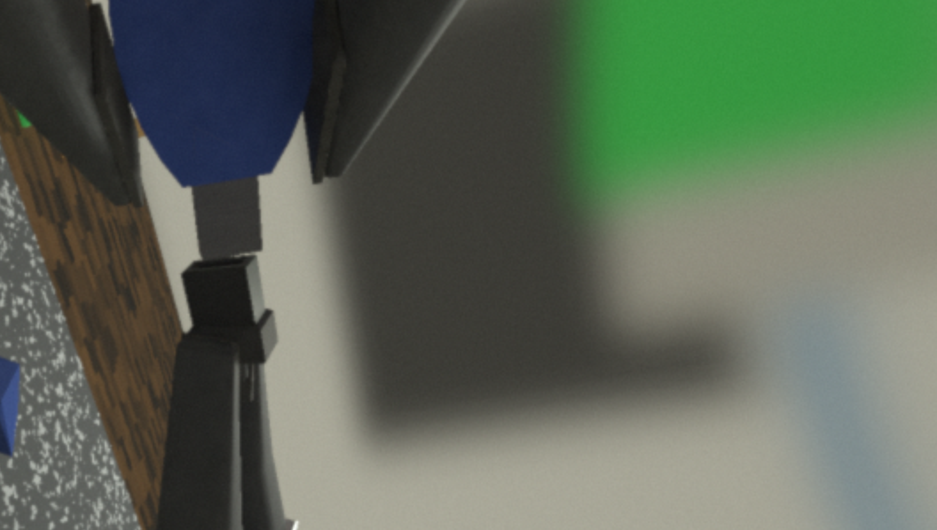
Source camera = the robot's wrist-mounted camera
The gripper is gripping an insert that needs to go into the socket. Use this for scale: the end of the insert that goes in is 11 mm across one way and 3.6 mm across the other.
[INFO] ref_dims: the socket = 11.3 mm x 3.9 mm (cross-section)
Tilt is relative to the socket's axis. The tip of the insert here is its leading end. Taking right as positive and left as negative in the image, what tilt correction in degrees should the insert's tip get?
5°
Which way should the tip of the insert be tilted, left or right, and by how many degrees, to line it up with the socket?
Right, 5 degrees
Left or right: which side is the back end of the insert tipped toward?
Right
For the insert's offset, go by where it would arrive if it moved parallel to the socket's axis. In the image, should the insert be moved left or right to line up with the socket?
Left
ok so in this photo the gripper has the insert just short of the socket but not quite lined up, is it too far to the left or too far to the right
too far to the right
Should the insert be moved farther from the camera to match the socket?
Yes
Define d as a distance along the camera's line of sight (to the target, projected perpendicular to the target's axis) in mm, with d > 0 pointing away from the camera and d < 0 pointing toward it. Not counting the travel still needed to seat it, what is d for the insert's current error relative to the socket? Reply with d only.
-28.3
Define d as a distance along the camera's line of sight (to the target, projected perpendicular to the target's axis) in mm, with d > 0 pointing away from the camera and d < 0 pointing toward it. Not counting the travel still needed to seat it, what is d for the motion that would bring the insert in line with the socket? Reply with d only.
28.3
